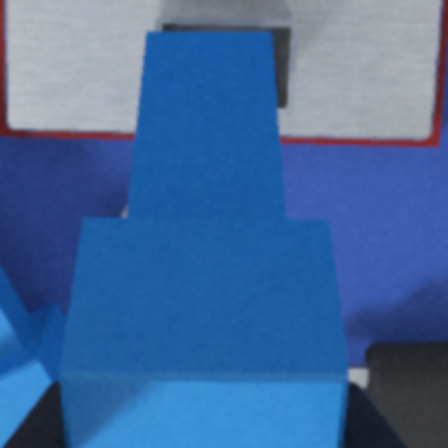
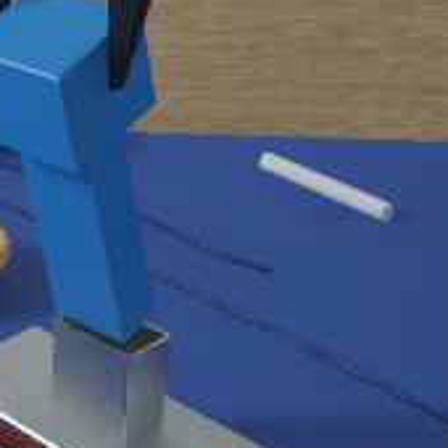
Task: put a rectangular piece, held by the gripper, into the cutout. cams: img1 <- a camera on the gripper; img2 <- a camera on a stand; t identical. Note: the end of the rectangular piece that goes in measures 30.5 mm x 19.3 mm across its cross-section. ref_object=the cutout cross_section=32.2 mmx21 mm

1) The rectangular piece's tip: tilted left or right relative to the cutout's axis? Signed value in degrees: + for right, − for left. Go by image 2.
11

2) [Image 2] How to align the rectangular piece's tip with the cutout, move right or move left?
right

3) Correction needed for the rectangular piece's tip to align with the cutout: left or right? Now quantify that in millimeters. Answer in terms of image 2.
right, 3 mm

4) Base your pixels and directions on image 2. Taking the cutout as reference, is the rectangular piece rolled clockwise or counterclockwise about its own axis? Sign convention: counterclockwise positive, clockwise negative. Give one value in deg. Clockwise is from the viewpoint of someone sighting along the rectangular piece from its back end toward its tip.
2

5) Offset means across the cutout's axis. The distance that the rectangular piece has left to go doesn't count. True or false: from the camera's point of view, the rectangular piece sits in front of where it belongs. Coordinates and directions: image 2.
False

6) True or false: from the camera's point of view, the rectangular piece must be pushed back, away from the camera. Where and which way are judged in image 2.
False

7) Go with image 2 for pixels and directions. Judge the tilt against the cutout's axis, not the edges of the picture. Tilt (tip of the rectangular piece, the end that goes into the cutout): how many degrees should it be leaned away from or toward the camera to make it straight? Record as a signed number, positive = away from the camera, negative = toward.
-14°
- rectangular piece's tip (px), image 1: (208, 66)
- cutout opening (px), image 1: (225, 66)
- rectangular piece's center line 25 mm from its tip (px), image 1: (207, 120)
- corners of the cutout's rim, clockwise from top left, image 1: (162, 23), (291, 26), (287, 108), (160, 105)
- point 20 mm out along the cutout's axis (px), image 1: (227, 83)
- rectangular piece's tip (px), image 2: (104, 311)
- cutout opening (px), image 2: (111, 327)
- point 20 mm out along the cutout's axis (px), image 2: (115, 280)
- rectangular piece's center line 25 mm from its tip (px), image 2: (94, 261)
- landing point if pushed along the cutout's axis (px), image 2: (104, 321)
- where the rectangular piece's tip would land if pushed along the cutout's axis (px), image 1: (208, 62)
